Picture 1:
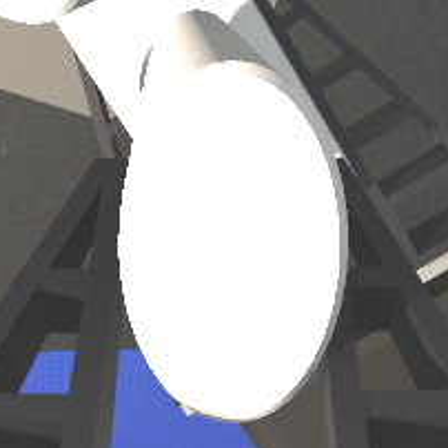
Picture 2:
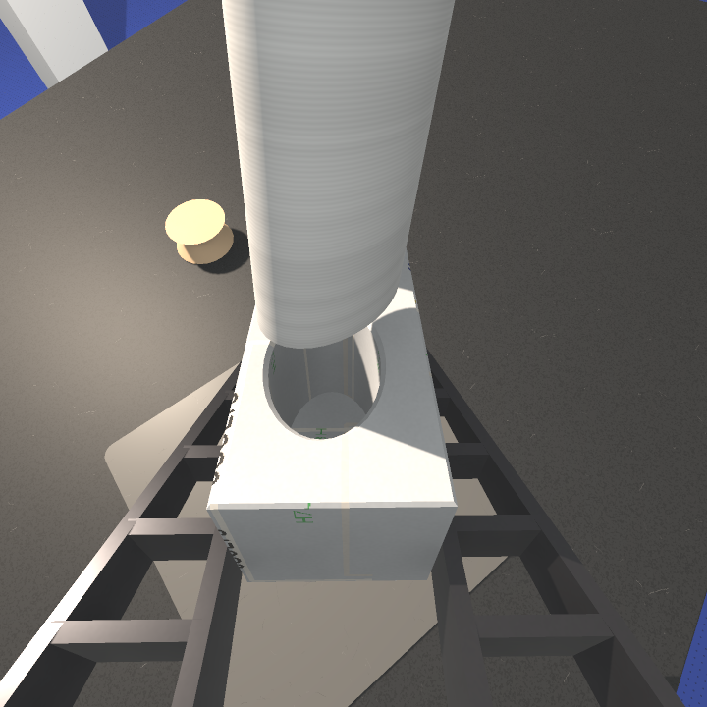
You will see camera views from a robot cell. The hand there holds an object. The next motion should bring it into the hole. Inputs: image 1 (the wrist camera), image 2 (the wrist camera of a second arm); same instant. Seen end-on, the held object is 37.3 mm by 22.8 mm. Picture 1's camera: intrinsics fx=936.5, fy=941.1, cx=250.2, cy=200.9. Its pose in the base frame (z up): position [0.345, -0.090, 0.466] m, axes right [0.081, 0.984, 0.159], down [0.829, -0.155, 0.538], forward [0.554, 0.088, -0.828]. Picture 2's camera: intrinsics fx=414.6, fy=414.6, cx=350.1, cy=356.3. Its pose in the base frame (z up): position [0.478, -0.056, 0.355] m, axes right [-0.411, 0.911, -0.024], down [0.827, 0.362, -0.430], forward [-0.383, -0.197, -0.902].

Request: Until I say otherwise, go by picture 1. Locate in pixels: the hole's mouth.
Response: (206, 115)

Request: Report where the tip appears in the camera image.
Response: (198, 97)

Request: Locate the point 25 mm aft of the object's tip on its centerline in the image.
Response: (202, 115)

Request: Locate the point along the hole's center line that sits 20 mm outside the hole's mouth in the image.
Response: (204, 132)

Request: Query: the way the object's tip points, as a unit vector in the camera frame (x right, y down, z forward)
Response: [-0.09, -0.24, 0.97]

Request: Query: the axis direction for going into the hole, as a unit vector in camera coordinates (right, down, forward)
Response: [-0.01, -0.27, 0.96]

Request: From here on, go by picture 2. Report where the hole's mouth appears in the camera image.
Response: (324, 359)

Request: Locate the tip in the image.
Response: (333, 293)

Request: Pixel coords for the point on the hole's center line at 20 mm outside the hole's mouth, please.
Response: (319, 280)

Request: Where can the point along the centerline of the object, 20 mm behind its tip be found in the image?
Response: (339, 195)

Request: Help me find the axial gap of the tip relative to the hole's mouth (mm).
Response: 12.8

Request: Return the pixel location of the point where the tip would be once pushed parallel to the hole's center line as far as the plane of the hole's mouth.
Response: (334, 340)

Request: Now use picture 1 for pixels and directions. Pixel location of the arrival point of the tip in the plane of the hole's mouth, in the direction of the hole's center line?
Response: (200, 88)

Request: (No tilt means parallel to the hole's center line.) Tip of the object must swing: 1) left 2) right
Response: 2

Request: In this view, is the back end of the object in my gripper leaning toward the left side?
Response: No

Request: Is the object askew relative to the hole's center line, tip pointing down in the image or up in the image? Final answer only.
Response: Down

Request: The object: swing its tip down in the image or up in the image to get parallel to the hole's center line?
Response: Up

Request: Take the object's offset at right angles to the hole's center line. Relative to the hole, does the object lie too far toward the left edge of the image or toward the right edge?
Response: It lies too far toward the left edge.

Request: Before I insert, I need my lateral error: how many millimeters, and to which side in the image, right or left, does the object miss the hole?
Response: 1.4 mm, left

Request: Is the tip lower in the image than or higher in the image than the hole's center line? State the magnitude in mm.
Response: 6.1 mm higher

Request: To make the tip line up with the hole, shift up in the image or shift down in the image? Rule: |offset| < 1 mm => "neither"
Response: Down

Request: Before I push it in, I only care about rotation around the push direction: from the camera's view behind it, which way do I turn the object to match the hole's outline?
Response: Counterclockwise
